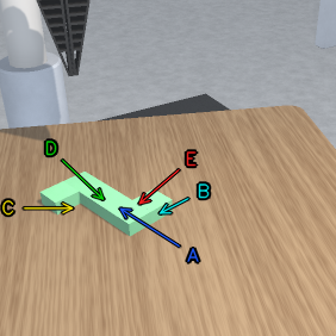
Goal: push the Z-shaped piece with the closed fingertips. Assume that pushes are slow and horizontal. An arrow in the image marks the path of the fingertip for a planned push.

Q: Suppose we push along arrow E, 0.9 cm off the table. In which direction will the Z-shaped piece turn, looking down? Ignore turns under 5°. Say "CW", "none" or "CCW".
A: CW
